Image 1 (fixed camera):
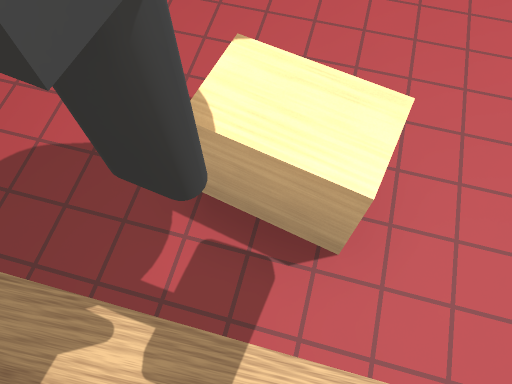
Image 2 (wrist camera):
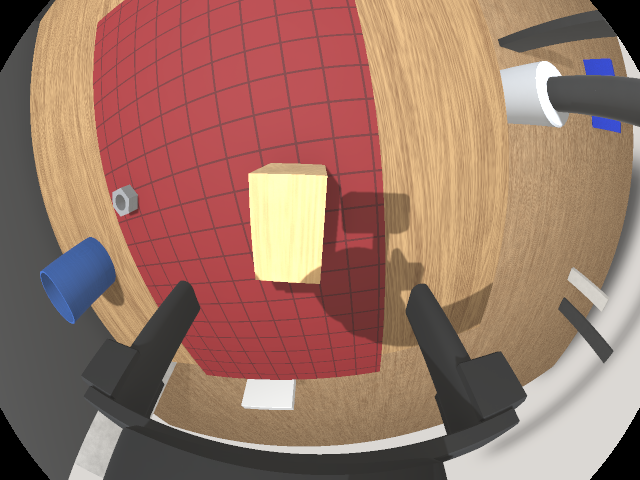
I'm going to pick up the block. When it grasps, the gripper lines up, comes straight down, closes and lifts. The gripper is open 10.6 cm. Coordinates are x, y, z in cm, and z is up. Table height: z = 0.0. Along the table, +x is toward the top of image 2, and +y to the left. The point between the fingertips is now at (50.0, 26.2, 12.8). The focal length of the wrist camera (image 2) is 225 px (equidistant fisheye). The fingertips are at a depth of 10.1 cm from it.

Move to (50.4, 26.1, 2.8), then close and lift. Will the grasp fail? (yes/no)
no

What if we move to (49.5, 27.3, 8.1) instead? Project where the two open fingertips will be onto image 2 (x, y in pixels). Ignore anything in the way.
(214, 260) and (367, 261)

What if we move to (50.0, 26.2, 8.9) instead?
(223, 259) and (387, 260)

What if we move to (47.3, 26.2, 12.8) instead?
(211, 333) and (396, 337)

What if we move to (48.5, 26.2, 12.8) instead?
(205, 318) and (401, 322)
